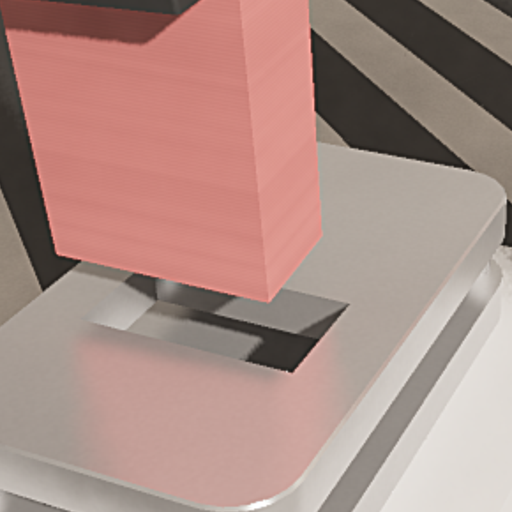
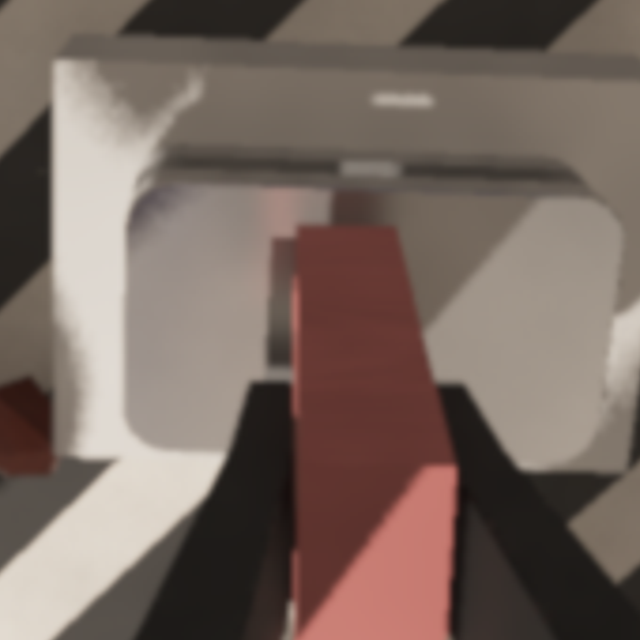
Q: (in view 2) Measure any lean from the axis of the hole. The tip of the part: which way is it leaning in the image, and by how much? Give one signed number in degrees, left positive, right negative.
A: -2.8°
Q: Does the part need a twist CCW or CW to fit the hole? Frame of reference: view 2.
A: It needs a 2.2° twist CW.
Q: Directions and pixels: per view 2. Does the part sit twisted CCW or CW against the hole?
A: It sits twisted 2.2° CCW.
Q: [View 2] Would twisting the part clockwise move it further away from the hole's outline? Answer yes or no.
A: No
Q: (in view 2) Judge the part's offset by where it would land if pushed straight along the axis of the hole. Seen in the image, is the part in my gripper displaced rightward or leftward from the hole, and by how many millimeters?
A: Rightward, 5.0 mm
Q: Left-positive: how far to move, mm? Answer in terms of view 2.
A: 5.0 mm
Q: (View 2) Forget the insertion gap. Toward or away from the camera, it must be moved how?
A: Away from the camera
